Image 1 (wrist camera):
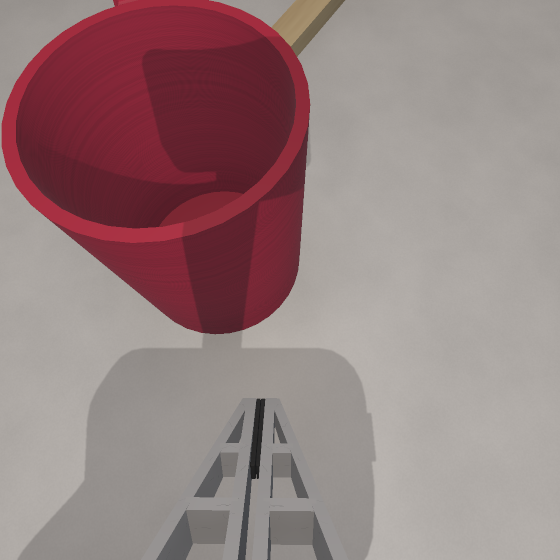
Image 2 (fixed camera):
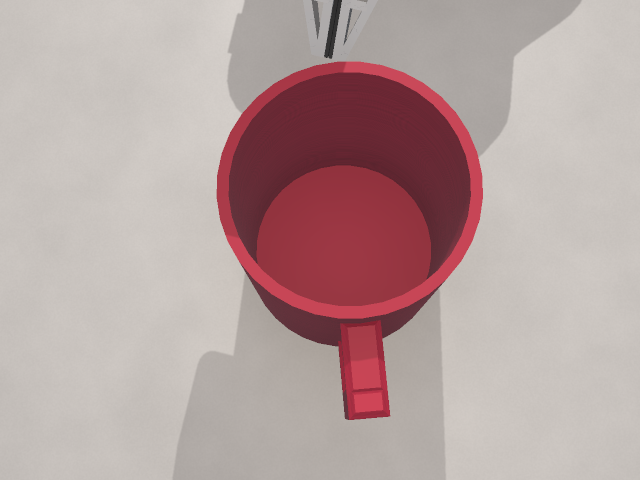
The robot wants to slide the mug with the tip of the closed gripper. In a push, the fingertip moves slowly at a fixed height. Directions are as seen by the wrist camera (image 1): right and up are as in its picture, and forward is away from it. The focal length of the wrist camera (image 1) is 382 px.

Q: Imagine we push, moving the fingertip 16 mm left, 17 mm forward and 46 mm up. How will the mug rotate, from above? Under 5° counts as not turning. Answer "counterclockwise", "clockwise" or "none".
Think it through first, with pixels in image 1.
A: The push goes from (261, 404) to (223, 279).
In image 1, it goes mostly up.
The center of mass is at (199, 200). Projected to the push's height, it's at (208, 221).
The push's line passes through the center of mass.
Pushing up, through the center of mass, slides it with almost no turn.
Answer: none
